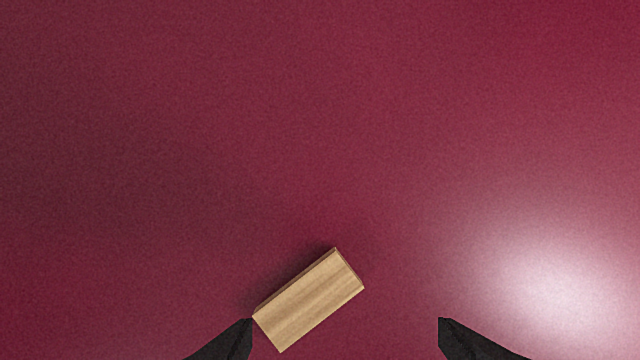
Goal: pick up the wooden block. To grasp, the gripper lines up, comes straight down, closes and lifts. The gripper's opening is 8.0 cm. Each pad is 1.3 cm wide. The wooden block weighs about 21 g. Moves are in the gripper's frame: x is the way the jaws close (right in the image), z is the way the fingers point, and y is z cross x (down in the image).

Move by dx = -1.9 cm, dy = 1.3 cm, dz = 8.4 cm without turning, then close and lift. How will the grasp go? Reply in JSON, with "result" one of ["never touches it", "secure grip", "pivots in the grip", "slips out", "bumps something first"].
{"result": "secure grip"}
